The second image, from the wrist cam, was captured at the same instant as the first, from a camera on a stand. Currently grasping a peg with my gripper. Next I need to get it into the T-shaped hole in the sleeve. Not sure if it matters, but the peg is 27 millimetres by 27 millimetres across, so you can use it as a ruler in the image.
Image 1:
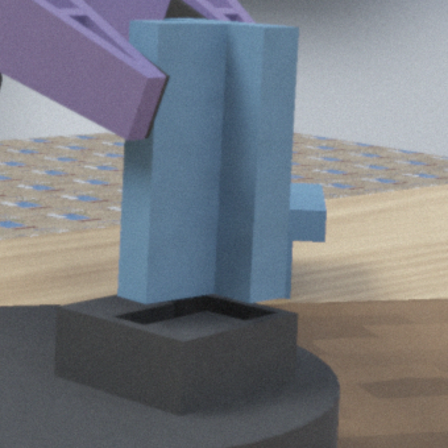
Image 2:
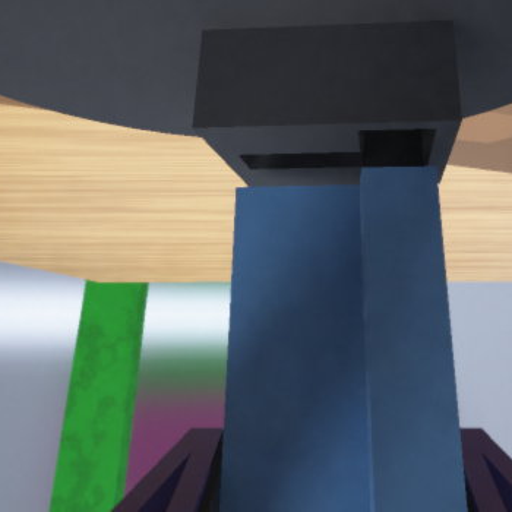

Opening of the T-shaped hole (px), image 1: [177, 309]
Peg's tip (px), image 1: [184, 291]
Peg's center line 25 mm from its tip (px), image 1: [190, 161]
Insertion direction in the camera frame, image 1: [-0.04, 1.00, 0.09]
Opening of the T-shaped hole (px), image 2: [335, 160]
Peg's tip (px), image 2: [331, 191]
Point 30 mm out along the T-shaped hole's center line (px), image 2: [336, 391]
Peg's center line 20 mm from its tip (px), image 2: [333, 339]
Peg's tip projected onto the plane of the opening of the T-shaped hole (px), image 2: [331, 164]
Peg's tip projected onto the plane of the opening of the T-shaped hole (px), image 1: [183, 312]

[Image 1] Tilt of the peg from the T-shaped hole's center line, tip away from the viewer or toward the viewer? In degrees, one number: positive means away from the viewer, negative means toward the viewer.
-1

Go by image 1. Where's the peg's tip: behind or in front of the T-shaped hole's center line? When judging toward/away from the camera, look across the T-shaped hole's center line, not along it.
In front

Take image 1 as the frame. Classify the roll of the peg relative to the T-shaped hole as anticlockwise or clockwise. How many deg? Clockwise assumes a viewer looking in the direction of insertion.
5 degrees clockwise
